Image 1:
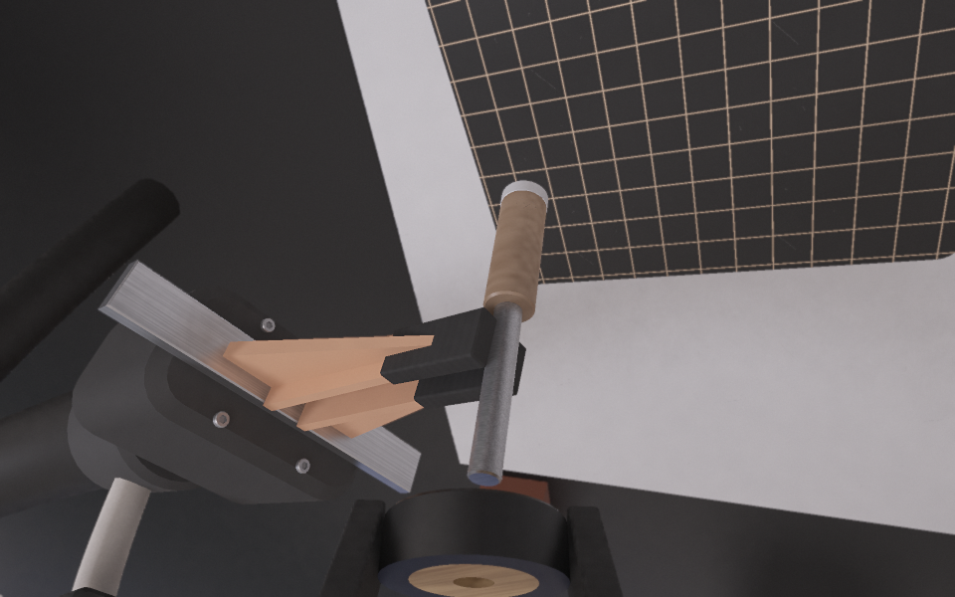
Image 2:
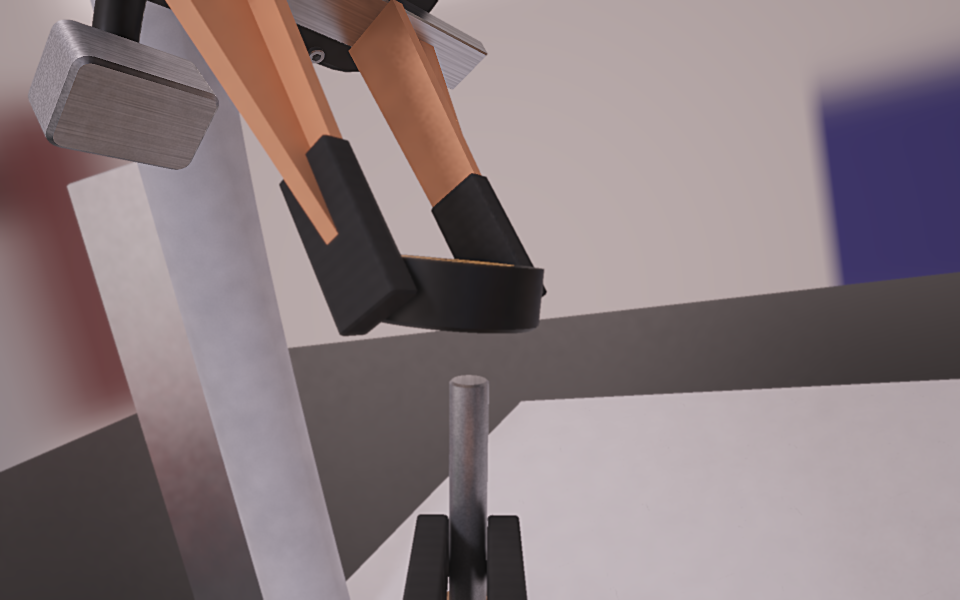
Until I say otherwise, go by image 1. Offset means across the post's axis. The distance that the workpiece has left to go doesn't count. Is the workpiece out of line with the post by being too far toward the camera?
Yes
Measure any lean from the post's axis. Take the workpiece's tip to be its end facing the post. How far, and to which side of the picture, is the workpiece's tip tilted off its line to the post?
7° to the left
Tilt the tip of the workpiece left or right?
Right
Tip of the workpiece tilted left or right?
Left
